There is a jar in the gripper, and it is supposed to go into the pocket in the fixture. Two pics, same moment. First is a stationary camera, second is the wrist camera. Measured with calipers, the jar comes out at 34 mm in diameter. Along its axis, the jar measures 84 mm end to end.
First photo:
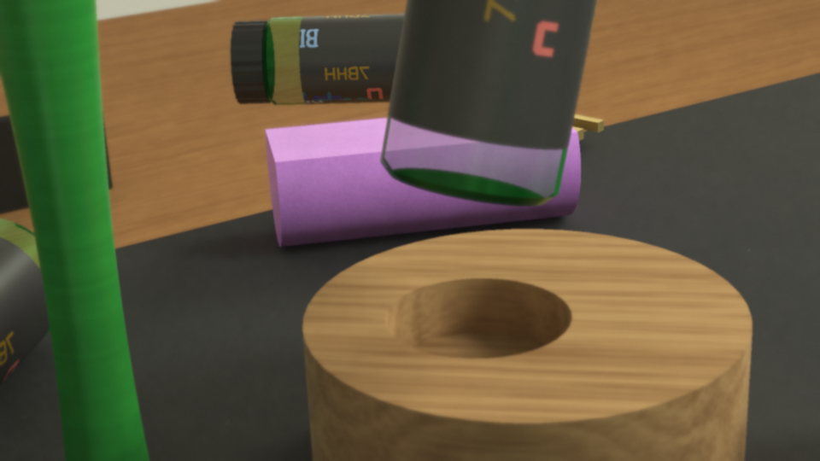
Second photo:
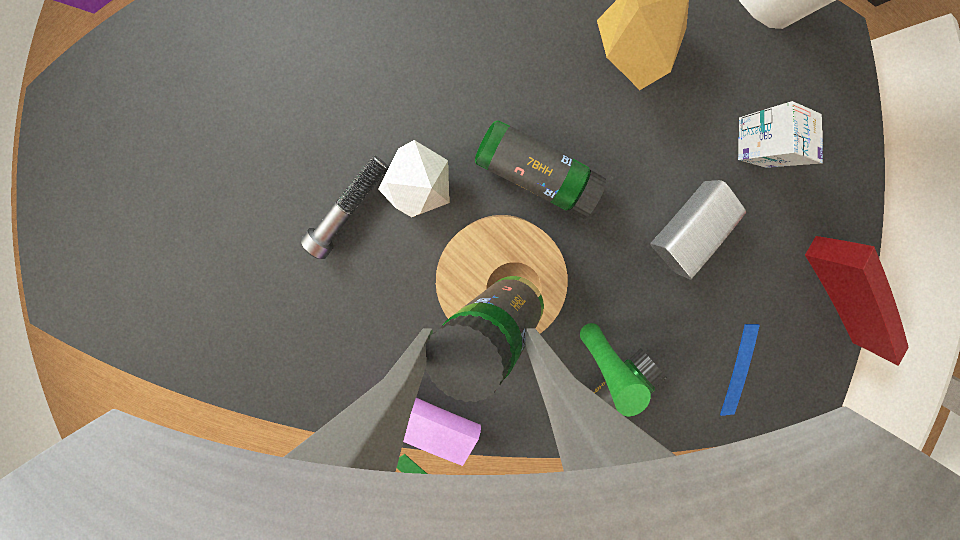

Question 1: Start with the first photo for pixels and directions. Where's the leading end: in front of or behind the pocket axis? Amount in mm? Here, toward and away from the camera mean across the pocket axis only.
behind, 1.8 mm
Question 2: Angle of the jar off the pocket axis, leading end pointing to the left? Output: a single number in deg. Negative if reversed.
12
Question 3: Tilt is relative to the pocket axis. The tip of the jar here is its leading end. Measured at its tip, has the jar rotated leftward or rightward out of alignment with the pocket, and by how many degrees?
Leftward, 12°
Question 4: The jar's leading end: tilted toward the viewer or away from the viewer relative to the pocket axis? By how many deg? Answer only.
toward, 10°
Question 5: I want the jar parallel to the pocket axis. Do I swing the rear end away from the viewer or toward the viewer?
toward
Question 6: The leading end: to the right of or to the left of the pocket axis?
left
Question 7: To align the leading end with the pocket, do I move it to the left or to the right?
right
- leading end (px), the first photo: (467, 186)
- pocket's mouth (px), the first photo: (478, 315)
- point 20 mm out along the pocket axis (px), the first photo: (475, 219)
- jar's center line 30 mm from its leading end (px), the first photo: (496, 26)
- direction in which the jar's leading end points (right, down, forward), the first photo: [-0.17, 0.96, 0.20]
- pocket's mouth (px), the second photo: (514, 289)
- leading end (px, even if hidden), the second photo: (515, 303)
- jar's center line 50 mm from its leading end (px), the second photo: (489, 333)
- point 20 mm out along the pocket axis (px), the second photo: (515, 297)
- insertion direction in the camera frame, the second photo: [0.06, -0.18, 0.98]
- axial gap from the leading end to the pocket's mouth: 26.1 mm
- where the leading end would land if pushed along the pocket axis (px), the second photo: (514, 293)
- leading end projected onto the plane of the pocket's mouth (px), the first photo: (470, 312)
